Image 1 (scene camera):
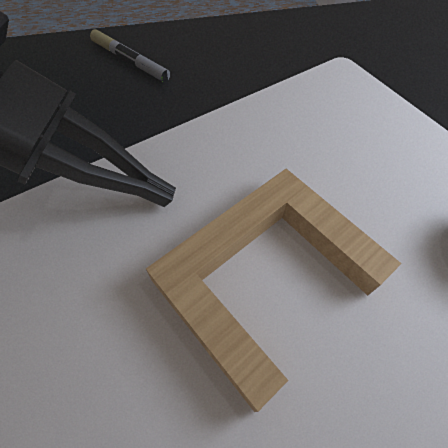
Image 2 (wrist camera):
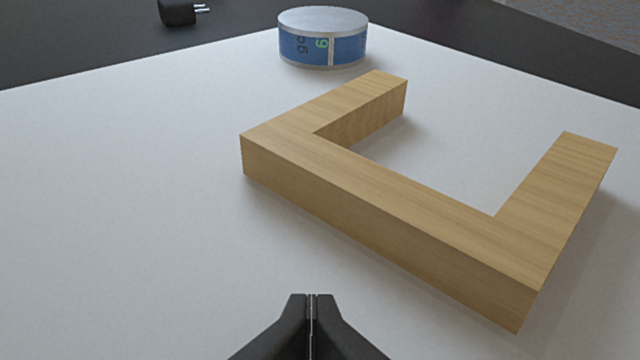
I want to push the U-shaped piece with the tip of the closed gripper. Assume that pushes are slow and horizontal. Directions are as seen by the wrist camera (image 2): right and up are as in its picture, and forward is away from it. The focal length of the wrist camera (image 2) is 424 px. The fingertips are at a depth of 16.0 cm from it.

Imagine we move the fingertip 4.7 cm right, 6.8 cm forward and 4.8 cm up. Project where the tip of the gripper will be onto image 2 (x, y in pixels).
[400, 185]

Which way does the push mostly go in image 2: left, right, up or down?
up

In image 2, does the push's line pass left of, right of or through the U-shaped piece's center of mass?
Through it

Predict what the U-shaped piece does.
It slides along with almost no turn.

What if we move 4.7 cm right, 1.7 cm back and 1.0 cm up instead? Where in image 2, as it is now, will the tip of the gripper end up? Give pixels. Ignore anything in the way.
[450, 302]

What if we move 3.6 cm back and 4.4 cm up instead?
[308, 206]

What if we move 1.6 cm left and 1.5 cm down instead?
[269, 355]

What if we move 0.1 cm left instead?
[307, 316]

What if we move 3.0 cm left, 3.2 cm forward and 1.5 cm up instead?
[245, 260]

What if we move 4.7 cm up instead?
[311, 191]
